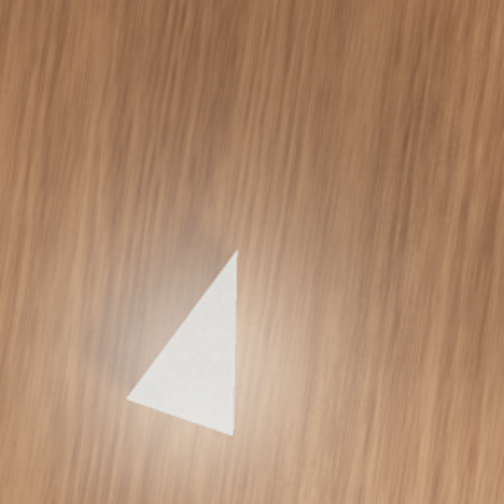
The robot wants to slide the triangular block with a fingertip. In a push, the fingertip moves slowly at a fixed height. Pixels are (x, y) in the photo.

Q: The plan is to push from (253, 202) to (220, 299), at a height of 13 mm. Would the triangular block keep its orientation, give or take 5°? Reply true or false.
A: true
